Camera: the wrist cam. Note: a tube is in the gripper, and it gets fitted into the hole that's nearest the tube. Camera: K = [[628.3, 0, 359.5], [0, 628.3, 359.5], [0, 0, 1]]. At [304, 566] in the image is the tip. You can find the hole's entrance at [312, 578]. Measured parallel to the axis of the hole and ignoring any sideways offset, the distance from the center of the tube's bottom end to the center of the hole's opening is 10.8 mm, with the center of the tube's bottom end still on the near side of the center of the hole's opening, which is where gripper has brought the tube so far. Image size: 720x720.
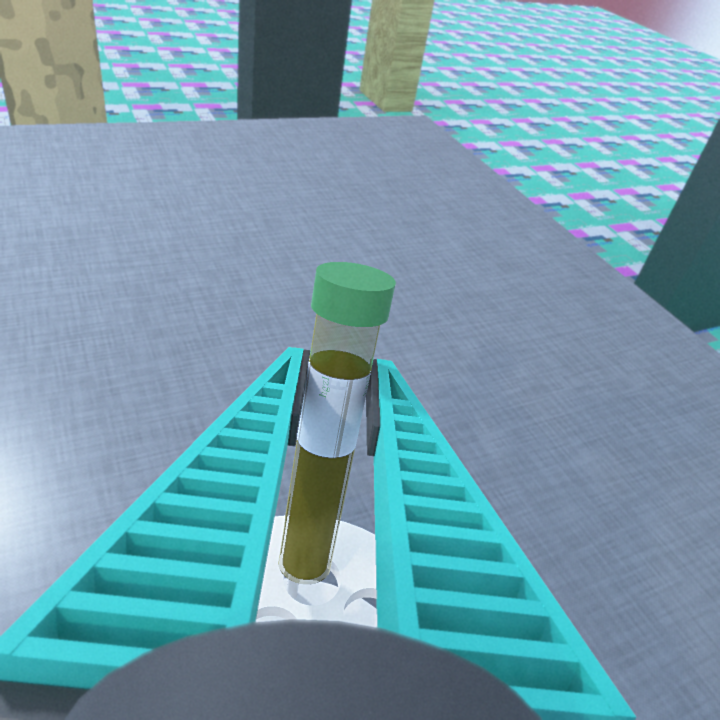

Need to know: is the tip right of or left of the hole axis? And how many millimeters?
left, 3.6 mm
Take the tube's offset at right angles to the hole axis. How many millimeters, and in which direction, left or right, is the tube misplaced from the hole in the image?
3.6 mm, left
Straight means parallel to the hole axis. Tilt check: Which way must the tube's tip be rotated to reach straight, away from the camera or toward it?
The tip must be rotated 15° away from the camera.
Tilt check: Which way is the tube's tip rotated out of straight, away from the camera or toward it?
The tip is rotated 15° toward the camera.
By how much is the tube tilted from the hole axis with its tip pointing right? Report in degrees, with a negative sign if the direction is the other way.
-1
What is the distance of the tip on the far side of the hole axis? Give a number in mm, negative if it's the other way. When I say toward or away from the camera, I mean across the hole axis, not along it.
-2.1
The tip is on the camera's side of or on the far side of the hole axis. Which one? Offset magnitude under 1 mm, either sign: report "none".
camera's side
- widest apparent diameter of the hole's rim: 57 px
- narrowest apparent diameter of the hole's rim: 53 px
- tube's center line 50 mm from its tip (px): [324, 451]
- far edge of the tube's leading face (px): [307, 549]
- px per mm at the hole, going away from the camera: 2.5
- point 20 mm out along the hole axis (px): [317, 548]
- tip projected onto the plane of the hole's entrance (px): [301, 581]
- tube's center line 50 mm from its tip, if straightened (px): [318, 479]
